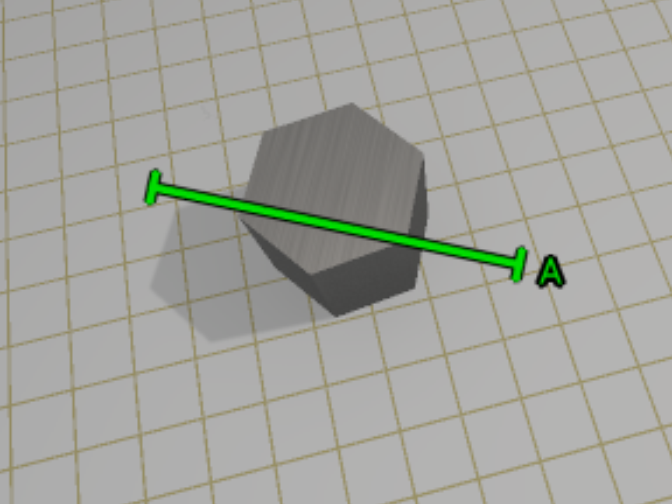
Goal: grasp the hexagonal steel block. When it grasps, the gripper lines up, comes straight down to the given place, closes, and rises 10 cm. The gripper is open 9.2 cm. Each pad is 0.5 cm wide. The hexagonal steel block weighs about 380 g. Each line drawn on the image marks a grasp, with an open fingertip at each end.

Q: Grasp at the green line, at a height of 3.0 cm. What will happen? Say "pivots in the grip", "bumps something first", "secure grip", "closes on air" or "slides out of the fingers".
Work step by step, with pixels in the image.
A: Open fingertips: (152, 187) and (518, 264)
Way in: clear.
The fingers overlap it by 0.6 cm from their tips.
Width at the pads: 3.9 cm
Once gripped, the pads press on it head-on.
Weight: about 380 g
Center of mass: (343, 215), 0.8 cm horizontally from the middle of where it's gripped
The pads can hold that.
Answer: secure grip
